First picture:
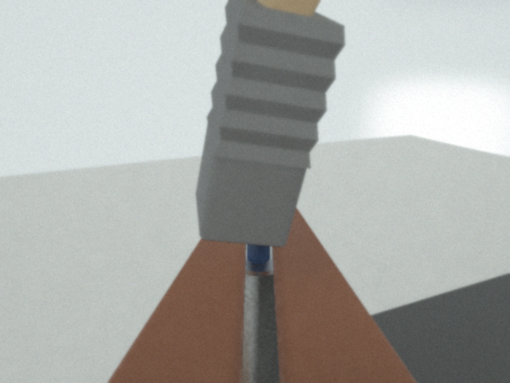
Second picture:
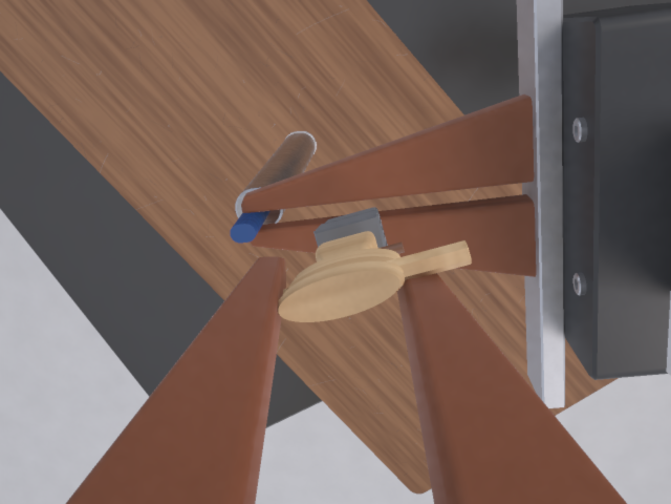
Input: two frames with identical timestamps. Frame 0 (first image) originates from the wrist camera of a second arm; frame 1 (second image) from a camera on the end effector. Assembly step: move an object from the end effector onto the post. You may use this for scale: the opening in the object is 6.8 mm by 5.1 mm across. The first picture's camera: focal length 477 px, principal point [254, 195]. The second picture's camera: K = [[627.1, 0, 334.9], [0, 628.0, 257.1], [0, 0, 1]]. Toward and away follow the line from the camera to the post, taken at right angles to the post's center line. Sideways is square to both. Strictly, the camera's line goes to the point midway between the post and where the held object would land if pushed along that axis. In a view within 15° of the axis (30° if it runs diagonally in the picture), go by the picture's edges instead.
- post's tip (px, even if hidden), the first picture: [258, 156]
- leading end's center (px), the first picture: [237, 219]
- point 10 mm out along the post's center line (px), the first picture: [259, 102]
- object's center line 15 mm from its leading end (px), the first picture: [261, 109]
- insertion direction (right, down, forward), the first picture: [0.00, 0.91, 0.42]
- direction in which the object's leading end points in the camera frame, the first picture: [-0.20, 0.88, 0.43]
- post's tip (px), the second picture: [242, 233]
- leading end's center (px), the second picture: [357, 235]
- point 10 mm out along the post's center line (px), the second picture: [233, 247]
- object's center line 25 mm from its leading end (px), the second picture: [352, 250]
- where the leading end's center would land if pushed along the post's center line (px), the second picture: [357, 233]
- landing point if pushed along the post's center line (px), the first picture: [237, 228]
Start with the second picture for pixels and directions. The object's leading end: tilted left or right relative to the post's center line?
right
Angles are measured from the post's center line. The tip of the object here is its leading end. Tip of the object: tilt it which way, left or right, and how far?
4° to the left
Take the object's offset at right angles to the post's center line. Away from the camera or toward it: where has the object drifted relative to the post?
Toward it
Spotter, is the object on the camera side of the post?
Yes
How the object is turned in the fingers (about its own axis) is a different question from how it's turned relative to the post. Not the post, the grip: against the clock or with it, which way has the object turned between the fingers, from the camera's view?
against
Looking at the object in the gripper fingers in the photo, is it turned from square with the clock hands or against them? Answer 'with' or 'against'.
against
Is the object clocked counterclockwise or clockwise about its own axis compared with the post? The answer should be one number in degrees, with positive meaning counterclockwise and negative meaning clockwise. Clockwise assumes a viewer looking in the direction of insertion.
+9
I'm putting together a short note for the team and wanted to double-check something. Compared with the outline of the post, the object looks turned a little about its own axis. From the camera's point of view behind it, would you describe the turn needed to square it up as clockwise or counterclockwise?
Clockwise
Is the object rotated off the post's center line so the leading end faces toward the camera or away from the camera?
away
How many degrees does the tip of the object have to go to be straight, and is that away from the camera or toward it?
11°, toward the camera
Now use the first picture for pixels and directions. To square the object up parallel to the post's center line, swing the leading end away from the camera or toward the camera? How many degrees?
1 degree toward
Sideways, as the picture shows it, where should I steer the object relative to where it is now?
Further right
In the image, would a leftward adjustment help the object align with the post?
No
